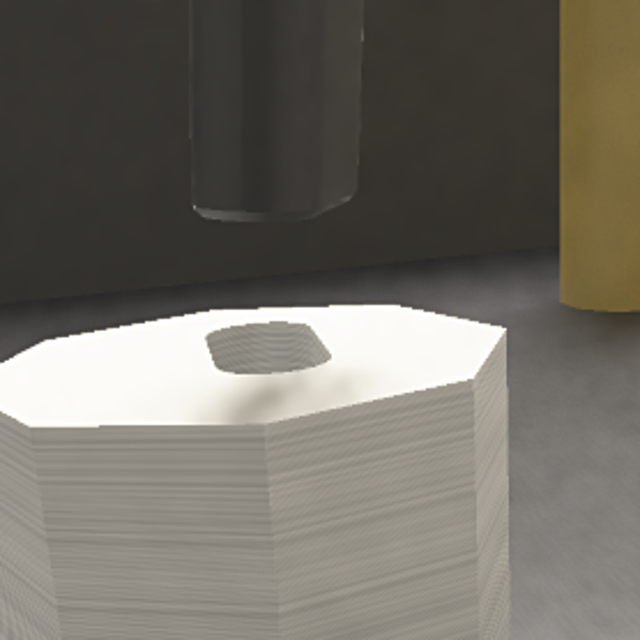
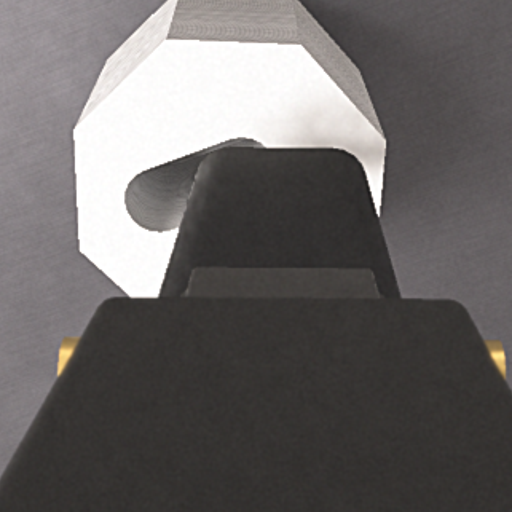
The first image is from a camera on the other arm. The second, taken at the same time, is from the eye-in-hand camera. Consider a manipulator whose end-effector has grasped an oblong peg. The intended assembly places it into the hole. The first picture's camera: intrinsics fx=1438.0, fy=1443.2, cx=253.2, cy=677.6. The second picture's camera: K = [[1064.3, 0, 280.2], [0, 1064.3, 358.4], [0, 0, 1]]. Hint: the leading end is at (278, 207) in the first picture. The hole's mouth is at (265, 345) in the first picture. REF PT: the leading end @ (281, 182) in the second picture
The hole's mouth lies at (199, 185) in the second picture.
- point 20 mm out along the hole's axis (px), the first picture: (253, 202)
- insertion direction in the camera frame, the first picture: [0.08, 0.91, 0.41]
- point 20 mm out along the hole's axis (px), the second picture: (196, 216)
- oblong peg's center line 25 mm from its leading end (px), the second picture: (280, 214)
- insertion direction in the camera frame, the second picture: [-0.03, -0.48, 0.88]
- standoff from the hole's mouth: 21 mm
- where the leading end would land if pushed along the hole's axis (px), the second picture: (278, 151)
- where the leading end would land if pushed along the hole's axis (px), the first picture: (291, 374)
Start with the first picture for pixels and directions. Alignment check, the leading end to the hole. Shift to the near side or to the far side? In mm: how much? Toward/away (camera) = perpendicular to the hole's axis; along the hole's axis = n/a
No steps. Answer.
far side, 20 mm
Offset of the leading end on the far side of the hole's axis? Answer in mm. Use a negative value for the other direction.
-20
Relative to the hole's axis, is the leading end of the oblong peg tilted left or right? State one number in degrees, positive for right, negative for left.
-5
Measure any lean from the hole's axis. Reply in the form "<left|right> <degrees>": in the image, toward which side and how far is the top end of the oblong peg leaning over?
right 5
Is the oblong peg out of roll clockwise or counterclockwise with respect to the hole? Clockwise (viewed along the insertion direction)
clockwise
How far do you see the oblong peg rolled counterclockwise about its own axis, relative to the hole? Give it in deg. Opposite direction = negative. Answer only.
-20
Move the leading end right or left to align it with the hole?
left
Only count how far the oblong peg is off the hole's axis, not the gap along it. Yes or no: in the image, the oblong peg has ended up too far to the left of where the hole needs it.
No
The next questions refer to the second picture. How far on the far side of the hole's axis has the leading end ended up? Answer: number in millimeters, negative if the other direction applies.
-9
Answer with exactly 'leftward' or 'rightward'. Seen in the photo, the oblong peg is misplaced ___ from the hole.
rightward
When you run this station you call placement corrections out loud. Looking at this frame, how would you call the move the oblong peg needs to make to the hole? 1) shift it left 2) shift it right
1
